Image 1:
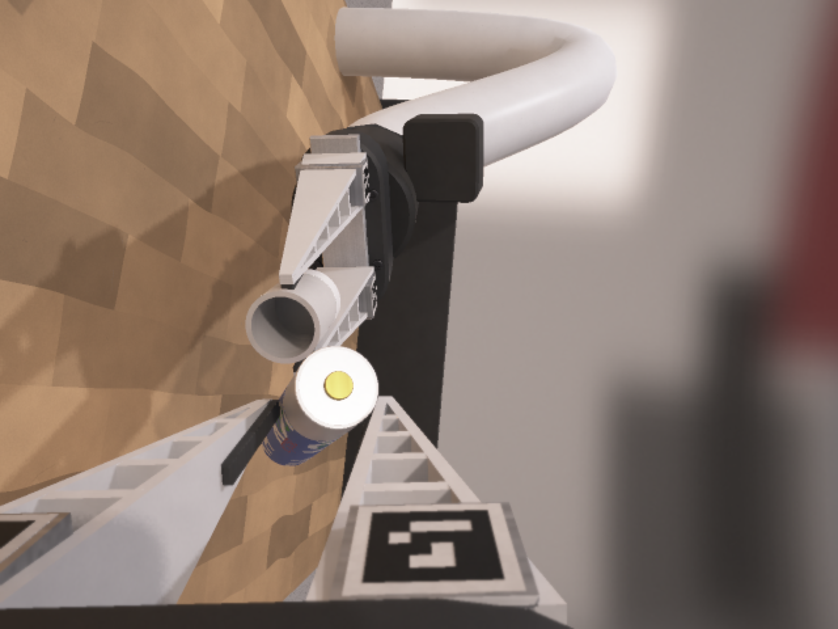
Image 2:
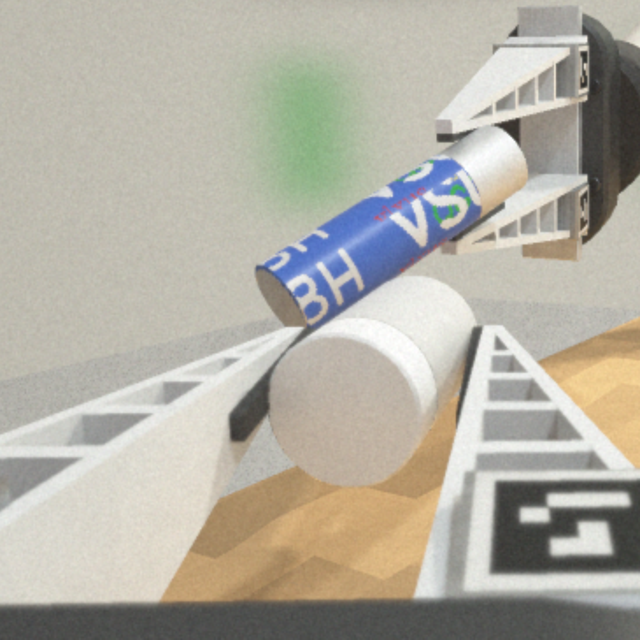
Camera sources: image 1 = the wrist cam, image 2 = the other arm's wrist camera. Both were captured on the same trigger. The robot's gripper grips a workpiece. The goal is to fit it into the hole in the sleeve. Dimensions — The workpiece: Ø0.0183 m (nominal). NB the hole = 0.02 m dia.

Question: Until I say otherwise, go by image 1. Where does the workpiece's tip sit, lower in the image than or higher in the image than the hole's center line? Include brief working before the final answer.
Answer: Tip at (290, 436), hole at (282, 328)
Gap along the axis ≈ 9.6 mm
Pushed straight in, it lands at (298, 422)
Its miss has a component of 94.2 px toward the bottom of the picture
Scale that way ≈ 2.96 px/mm
Offset = 94.2 / 2.96 = 31.8 mm
Answer: lower
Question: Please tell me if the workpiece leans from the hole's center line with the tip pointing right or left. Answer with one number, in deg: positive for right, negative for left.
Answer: -23
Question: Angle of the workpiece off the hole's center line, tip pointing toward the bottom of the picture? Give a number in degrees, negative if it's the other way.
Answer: 34
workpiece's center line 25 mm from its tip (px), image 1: (304, 421)
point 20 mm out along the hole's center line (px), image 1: (263, 348)
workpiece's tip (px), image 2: (280, 303)
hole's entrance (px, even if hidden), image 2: (417, 337)
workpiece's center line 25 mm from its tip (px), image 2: (376, 240)
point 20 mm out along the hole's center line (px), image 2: (447, 308)
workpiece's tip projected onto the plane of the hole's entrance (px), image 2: (257, 317)
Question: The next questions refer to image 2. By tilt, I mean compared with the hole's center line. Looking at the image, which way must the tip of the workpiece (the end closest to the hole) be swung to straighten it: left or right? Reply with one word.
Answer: right
